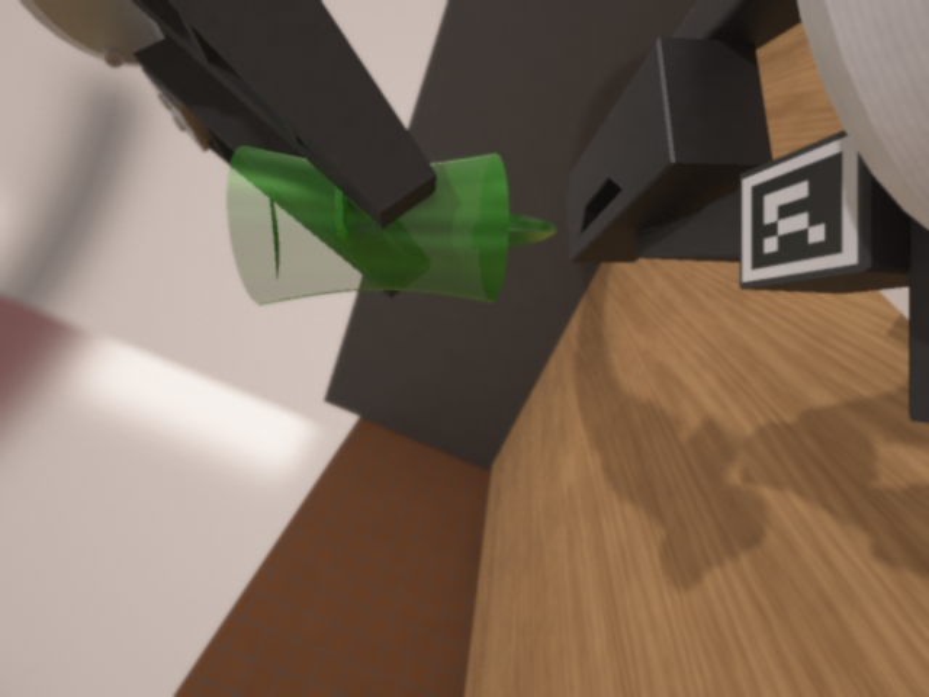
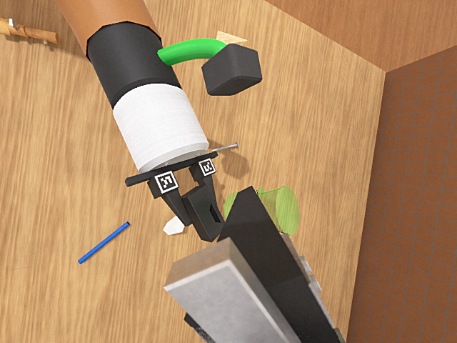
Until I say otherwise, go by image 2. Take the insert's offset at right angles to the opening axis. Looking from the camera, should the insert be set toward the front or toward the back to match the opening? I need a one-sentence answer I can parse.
It should be set toward the front.
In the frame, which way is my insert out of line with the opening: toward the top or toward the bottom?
top
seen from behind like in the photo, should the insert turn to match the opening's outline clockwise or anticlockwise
anticlockwise
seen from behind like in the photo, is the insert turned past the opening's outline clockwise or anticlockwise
clockwise
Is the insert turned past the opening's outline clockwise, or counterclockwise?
clockwise
